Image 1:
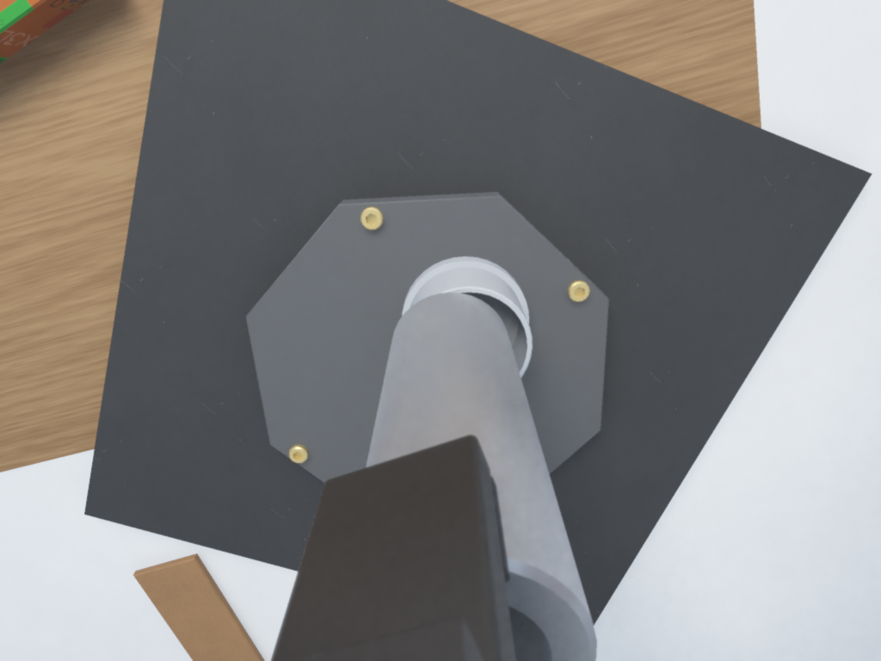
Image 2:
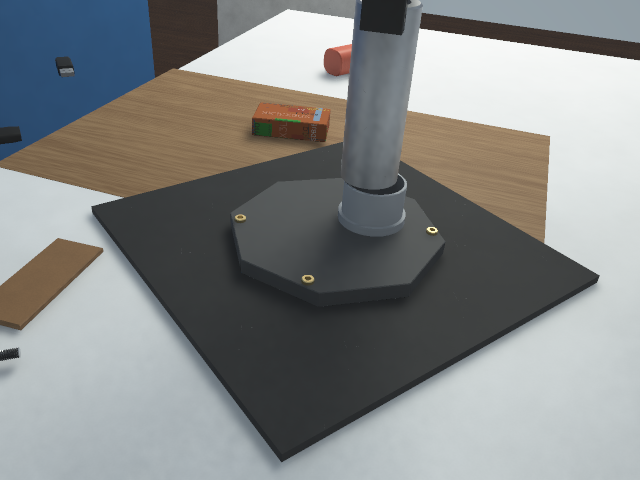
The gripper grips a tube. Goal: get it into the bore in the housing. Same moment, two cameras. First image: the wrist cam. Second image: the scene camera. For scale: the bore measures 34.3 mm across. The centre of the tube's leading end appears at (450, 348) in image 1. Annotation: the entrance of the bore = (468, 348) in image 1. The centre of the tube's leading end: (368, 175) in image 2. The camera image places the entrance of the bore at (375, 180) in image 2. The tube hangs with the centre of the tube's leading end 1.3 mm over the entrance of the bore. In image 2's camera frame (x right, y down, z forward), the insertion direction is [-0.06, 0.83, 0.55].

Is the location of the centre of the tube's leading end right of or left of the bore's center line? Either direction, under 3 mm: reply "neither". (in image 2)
Left
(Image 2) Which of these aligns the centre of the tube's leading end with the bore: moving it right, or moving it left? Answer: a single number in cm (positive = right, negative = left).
0.4
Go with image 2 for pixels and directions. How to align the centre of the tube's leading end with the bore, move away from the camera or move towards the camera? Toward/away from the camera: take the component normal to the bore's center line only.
Towards
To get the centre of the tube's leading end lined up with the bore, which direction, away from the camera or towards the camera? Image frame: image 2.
Towards
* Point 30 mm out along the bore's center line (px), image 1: (473, 398)
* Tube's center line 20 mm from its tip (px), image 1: (451, 379)
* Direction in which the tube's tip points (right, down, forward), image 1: [0.00, -0.37, 0.93]
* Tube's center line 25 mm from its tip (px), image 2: (373, 136)
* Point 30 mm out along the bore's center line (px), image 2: (381, 133)
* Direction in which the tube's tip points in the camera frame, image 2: [-0.06, 0.83, 0.55]
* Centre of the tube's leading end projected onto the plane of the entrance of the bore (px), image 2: (368, 177)
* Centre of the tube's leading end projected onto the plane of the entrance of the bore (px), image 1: (450, 346)
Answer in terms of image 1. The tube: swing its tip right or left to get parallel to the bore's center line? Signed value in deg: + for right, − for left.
0
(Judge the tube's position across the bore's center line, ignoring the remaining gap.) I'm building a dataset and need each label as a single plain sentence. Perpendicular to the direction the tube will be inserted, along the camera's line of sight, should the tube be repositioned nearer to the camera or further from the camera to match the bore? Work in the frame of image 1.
It should be repositioned further from the camera.
